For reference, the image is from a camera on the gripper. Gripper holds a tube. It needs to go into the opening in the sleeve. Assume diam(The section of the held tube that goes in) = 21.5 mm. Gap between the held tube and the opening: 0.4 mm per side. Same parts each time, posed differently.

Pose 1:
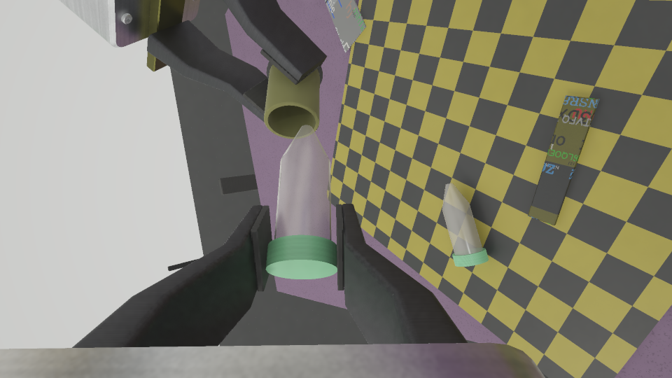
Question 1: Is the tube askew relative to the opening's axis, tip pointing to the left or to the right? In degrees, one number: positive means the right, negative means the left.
0.0
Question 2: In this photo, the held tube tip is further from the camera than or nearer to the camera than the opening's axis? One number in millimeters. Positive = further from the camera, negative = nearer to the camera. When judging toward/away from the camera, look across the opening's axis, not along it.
-2
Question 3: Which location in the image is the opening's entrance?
(291, 122)
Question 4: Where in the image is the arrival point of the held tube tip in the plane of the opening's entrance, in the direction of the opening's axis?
(306, 121)
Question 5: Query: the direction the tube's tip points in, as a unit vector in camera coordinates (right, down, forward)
[-0.01, -0.87, 0.50]

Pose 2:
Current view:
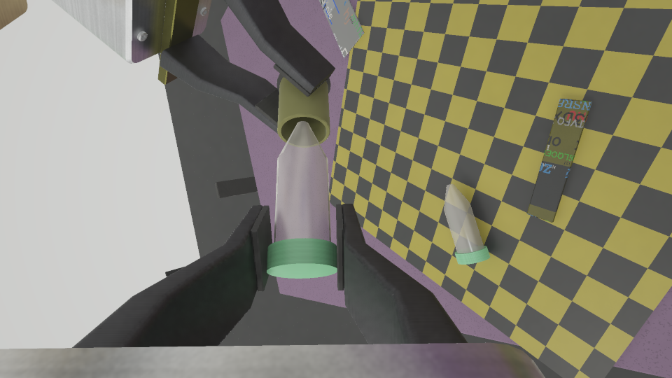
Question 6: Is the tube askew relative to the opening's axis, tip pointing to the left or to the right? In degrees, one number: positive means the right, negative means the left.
0.0
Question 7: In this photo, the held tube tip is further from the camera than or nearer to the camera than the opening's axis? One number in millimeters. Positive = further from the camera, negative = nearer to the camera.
-12
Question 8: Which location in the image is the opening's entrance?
(303, 132)
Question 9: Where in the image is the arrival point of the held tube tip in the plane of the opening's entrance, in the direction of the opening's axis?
(302, 115)
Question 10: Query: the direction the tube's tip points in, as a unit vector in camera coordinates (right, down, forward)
[-0.04, -0.89, 0.45]

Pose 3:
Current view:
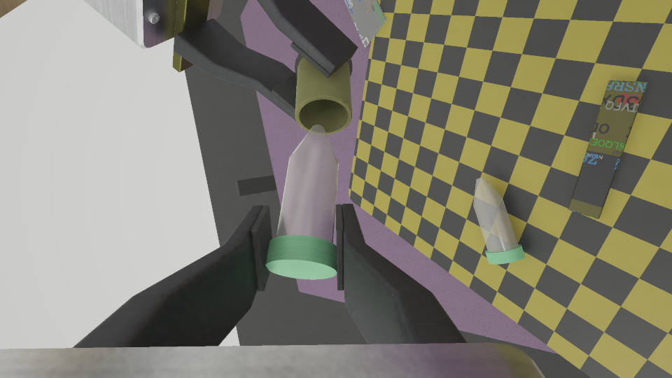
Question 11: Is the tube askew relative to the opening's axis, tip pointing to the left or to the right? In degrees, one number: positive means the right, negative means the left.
4.8
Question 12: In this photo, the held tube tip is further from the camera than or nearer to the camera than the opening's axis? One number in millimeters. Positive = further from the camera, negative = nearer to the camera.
4
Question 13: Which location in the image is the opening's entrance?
(323, 117)
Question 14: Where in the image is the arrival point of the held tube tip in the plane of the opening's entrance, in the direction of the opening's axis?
(318, 123)
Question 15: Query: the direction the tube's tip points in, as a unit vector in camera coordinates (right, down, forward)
[0.07, -0.87, 0.49]

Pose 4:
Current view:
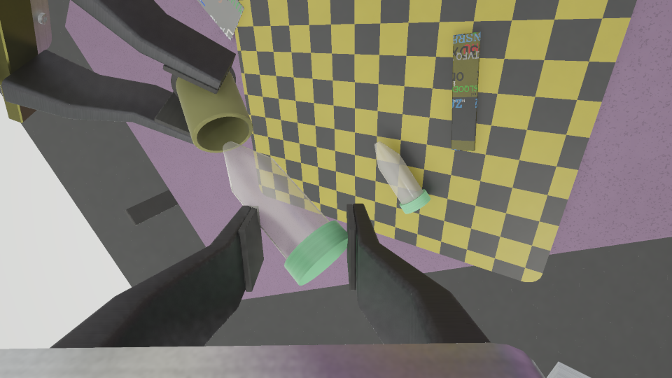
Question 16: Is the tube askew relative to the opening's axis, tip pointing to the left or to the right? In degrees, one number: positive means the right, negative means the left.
-16.7
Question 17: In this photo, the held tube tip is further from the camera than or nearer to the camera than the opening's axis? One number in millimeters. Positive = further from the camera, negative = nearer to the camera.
3
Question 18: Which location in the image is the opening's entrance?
(223, 134)
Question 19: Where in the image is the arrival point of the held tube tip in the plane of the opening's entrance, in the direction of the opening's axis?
(225, 138)
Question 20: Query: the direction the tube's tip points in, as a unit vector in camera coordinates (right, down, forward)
[-0.65, -0.69, 0.32]

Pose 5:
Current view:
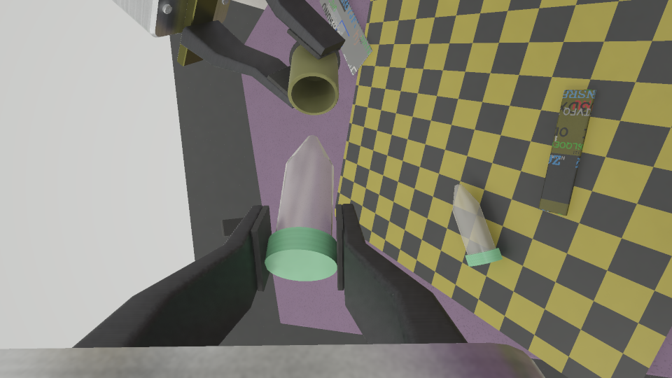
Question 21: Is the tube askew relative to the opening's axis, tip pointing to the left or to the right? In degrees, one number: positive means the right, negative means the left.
2.0
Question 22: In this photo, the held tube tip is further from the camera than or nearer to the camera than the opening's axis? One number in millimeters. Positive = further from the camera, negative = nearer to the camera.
8
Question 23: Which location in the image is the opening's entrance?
(313, 95)
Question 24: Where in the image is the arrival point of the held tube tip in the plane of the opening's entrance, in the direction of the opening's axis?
(313, 108)
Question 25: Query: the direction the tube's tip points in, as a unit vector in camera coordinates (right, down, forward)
[0.03, -0.78, 0.63]
